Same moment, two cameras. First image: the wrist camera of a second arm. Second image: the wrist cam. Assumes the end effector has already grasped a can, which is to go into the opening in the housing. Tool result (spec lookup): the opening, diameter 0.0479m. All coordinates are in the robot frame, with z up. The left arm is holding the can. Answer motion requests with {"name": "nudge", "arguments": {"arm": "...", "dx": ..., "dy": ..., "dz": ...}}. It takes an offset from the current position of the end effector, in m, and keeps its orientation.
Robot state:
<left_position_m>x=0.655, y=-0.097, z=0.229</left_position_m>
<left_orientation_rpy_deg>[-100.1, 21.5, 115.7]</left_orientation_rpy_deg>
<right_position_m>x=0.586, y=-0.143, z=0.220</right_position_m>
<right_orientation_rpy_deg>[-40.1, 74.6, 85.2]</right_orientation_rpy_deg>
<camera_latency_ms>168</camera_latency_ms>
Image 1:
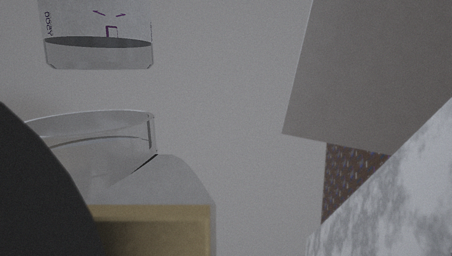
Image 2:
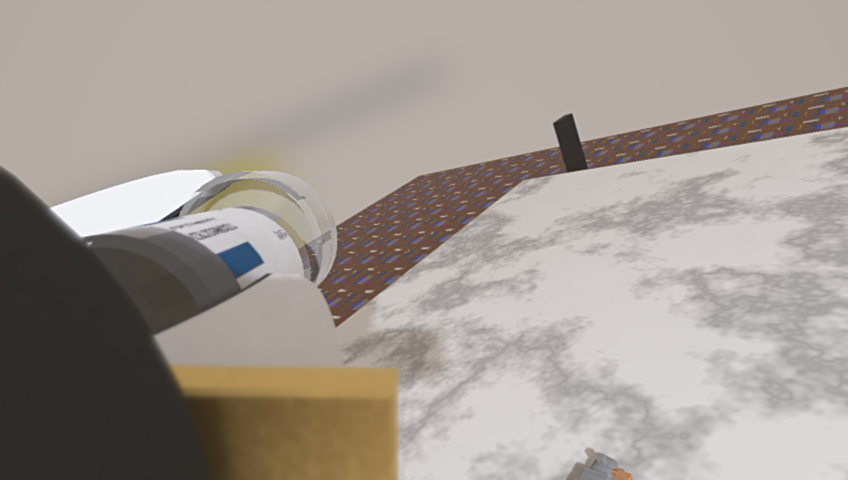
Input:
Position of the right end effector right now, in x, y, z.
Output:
x=0.586, y=-0.143, z=0.220
